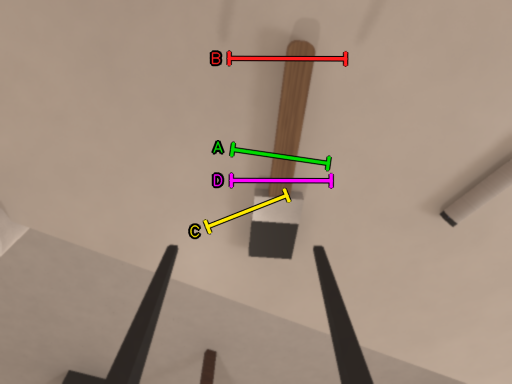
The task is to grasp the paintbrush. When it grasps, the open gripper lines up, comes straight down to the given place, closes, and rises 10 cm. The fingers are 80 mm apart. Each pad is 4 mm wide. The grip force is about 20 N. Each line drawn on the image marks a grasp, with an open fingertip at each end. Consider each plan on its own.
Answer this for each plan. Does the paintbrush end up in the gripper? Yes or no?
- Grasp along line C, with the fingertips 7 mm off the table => No
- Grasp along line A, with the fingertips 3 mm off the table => Yes
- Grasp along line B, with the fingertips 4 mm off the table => Yes
